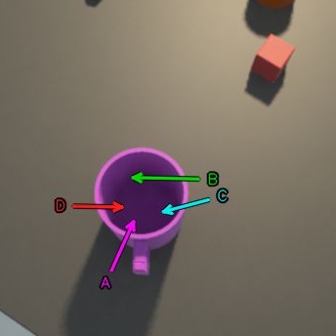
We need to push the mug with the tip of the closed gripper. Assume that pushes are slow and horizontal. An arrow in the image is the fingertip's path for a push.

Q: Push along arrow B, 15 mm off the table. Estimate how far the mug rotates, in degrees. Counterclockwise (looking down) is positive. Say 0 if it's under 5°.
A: 43
